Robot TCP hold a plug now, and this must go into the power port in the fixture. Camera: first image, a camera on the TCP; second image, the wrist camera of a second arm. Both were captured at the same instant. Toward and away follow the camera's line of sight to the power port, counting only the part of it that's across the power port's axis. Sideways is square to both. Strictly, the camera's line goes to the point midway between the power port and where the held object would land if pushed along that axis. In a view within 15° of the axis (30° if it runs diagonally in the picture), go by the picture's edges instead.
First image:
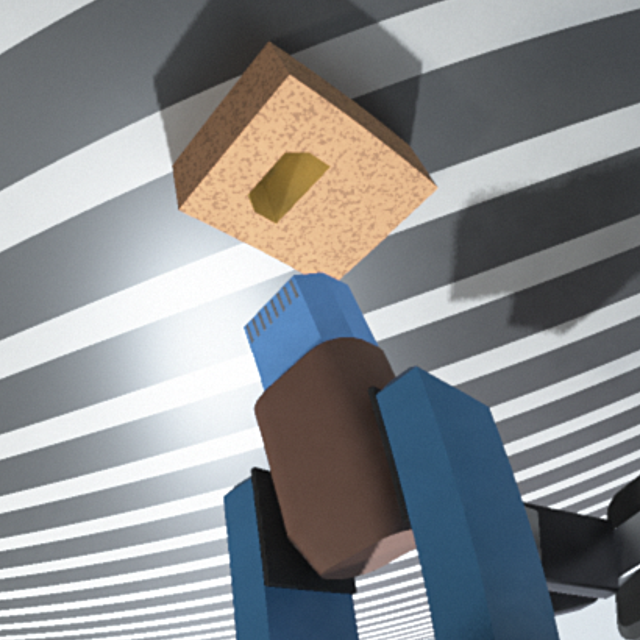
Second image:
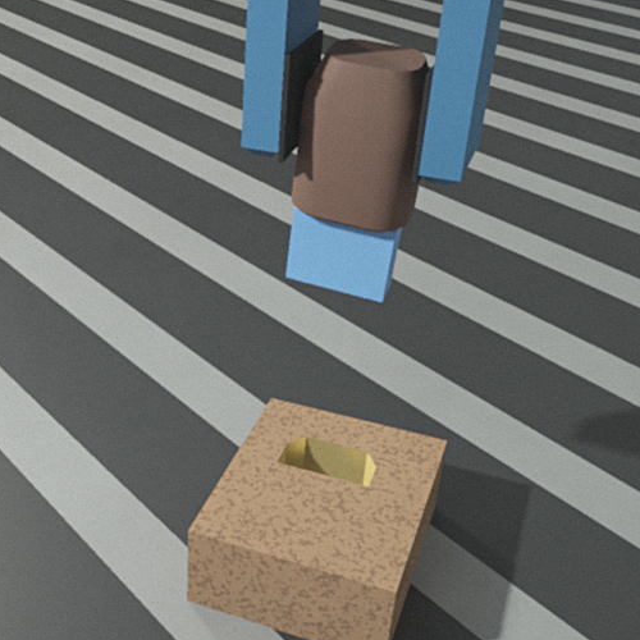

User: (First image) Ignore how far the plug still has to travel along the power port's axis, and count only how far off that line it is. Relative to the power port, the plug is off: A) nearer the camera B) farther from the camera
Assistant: A
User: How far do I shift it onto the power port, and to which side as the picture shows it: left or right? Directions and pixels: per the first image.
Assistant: 5.8 mm to the right
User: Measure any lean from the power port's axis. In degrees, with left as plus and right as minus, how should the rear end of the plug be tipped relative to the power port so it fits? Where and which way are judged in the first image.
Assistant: +6°
